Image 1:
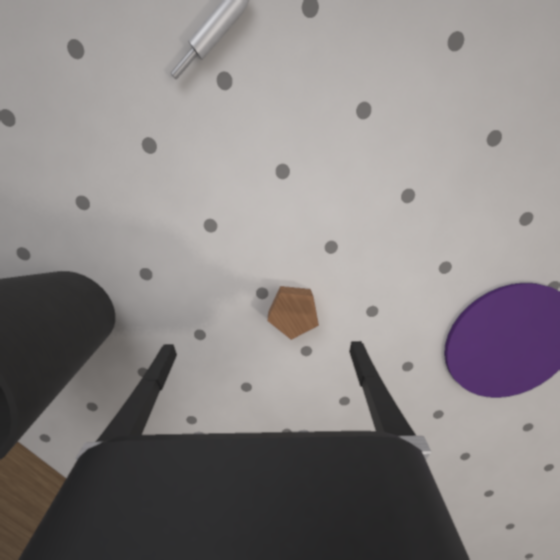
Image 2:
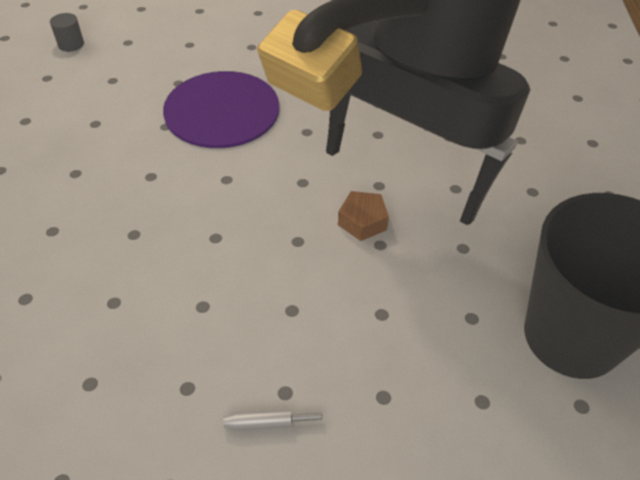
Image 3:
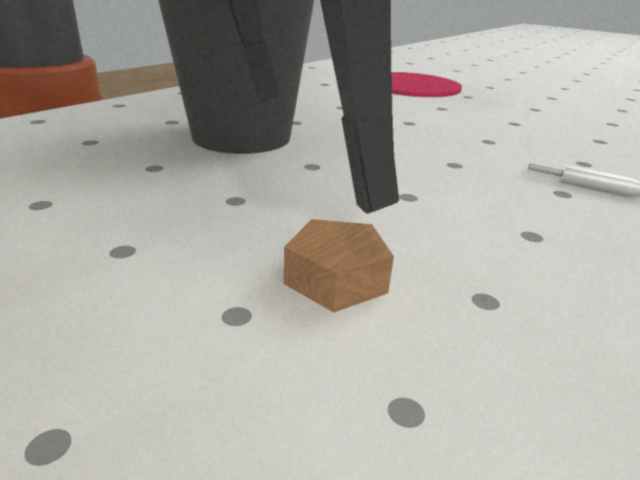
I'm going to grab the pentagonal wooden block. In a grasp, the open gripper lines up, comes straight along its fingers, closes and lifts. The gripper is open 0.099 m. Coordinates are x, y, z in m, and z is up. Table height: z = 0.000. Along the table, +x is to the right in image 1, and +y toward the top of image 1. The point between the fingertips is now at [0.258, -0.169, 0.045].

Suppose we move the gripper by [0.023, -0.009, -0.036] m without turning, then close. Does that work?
No.
